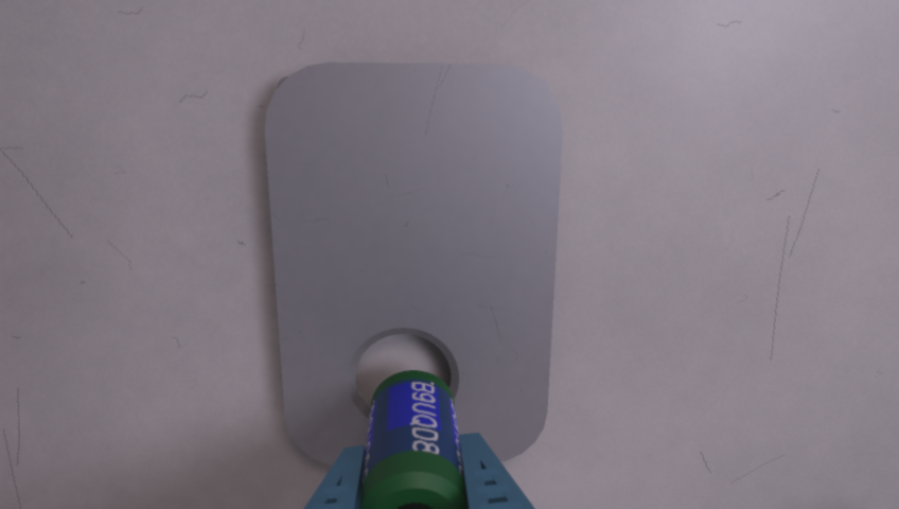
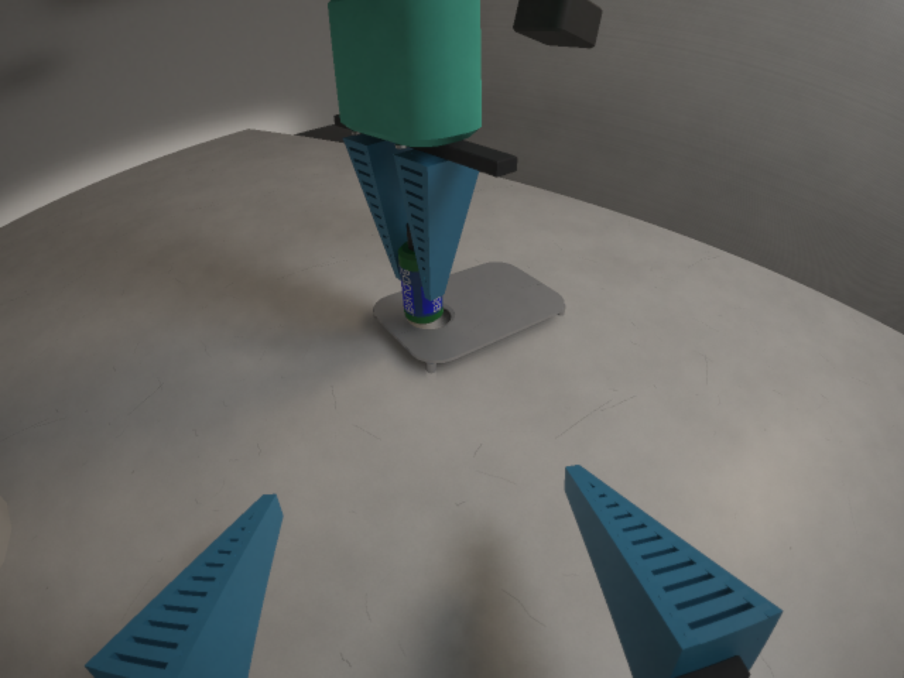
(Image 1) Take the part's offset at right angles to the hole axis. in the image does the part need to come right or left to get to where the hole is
left

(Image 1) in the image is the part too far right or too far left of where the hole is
too far right

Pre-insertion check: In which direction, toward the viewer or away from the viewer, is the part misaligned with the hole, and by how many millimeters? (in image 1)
Away from the viewer, 4.5 mm

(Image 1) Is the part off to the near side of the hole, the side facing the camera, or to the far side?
far

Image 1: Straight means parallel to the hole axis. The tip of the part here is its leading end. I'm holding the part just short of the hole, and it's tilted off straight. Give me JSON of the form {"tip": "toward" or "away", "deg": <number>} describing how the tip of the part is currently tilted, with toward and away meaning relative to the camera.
{"tip": "toward", "deg": 3}

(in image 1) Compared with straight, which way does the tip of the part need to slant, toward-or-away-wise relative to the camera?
Away from the camera

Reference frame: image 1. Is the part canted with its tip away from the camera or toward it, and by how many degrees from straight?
Tip toward the camera, 3°
